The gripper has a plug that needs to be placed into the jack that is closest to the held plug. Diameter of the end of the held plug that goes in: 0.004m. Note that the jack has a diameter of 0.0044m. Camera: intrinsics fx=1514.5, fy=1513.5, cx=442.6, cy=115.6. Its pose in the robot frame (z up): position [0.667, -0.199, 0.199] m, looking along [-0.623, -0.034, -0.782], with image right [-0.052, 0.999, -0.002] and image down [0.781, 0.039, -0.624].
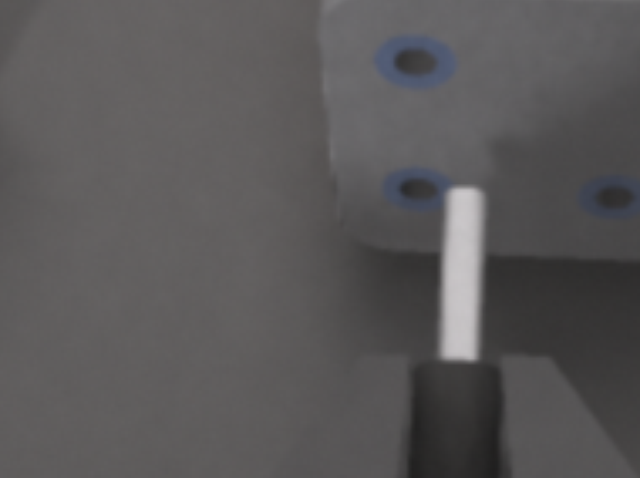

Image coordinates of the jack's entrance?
[415, 62]
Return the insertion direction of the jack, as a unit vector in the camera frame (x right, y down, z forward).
[0.05, -0.78, 0.62]
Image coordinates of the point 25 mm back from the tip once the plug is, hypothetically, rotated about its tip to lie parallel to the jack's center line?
[453, 425]
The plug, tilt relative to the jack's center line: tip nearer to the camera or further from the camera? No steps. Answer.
nearer
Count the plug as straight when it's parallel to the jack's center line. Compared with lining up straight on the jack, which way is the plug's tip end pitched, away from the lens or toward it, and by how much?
Toward the lens, 12.5°
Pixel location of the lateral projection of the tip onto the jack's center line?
[407, 158]
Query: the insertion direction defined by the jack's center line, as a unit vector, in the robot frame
[-1.00, 0.00, 0.00]
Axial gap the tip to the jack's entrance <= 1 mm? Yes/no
no
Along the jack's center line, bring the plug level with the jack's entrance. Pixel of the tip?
[471, 95]
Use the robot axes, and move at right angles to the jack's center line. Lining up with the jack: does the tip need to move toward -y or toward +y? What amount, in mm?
-y, 5.6 mm
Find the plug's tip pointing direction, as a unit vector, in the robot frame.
[-0.98, 0.00, 0.22]
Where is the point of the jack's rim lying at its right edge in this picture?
[437, 63]
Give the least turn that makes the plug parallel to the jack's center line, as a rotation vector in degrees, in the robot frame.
[0, -13, 0]
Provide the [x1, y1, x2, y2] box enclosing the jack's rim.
[393, 47, 437, 76]
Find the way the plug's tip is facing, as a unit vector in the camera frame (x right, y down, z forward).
[0.05, -0.90, 0.44]
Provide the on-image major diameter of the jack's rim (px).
44 px
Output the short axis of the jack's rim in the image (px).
28 px
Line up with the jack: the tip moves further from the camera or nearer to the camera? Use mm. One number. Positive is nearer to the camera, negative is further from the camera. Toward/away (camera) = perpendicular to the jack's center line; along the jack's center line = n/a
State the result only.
4.6
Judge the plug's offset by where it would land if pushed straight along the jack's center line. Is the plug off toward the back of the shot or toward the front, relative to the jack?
Toward the back
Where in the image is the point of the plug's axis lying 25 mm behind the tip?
[454, 448]
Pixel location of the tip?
[466, 190]
